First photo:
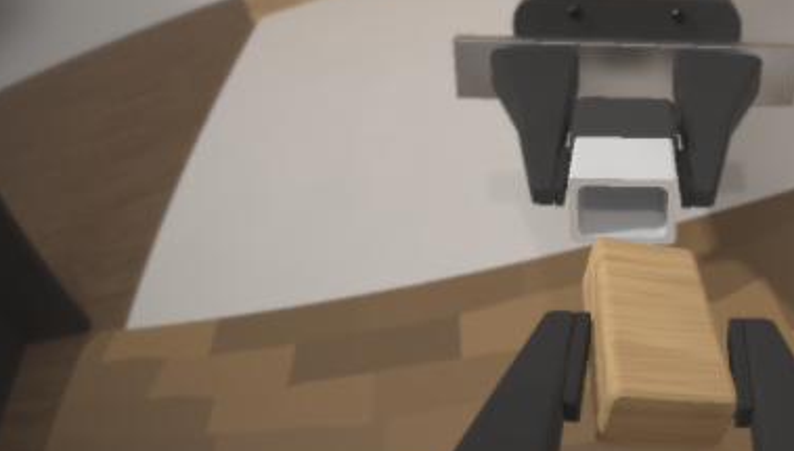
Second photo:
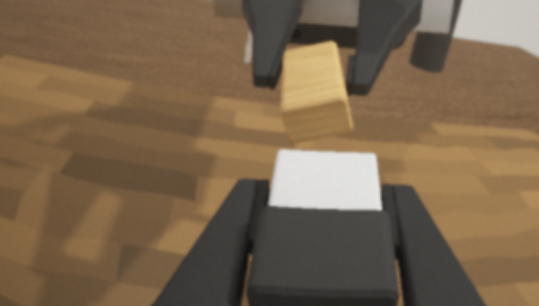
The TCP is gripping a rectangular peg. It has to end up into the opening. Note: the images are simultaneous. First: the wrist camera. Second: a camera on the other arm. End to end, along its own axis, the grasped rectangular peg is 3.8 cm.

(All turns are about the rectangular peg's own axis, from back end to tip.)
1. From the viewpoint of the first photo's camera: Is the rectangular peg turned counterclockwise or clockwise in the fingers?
Clockwise

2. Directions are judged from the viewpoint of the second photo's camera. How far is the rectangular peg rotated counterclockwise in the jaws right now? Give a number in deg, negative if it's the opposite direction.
+14

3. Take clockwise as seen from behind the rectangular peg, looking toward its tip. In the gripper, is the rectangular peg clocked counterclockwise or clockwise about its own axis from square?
Clockwise
